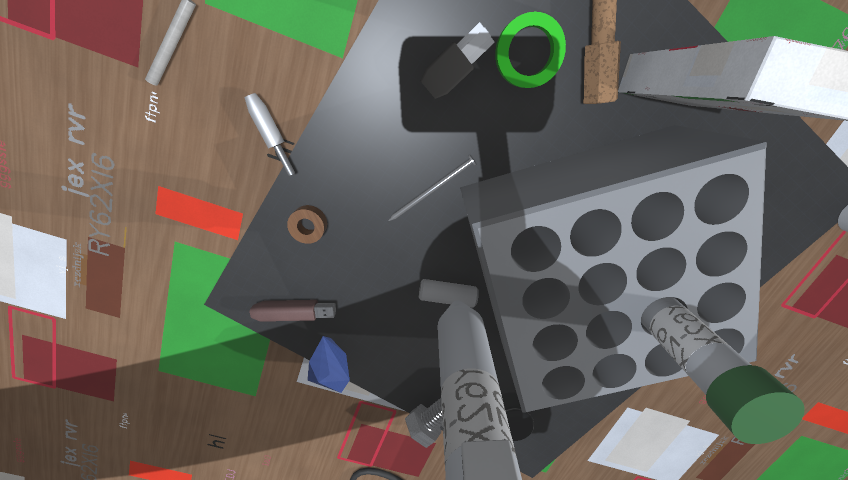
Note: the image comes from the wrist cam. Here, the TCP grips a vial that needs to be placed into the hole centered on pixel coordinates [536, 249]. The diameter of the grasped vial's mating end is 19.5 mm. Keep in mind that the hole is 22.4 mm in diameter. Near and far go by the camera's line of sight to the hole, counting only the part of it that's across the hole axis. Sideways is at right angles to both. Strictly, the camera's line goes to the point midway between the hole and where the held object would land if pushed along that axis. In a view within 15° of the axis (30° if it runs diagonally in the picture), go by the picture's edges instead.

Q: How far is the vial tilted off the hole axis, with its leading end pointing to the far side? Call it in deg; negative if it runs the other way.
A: 0
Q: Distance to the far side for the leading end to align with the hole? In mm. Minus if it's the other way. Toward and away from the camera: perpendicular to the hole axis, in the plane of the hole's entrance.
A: -12.1
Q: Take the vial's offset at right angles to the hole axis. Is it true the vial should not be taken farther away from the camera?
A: Yes
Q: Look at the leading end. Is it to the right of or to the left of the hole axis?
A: left
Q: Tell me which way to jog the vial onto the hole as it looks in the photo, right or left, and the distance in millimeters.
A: Right, 41.7 millimeters
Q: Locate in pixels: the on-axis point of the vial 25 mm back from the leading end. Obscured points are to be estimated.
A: [462, 337]
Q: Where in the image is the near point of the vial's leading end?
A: [455, 300]
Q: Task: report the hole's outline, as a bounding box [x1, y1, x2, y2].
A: [510, 226, 561, 271]
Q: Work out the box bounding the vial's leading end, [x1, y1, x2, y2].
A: [452, 300, 462, 309]
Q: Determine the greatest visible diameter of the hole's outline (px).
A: 52
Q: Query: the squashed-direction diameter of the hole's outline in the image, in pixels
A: 44
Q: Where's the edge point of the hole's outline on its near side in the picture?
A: [529, 227]
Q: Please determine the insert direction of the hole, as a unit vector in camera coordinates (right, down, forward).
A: [-0.01, -0.39, 0.92]
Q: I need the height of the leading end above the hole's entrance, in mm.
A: 3.2
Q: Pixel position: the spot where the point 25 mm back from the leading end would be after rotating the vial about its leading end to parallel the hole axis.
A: [462, 337]
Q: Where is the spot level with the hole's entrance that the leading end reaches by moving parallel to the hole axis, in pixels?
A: [456, 300]
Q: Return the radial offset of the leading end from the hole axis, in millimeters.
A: 43.4
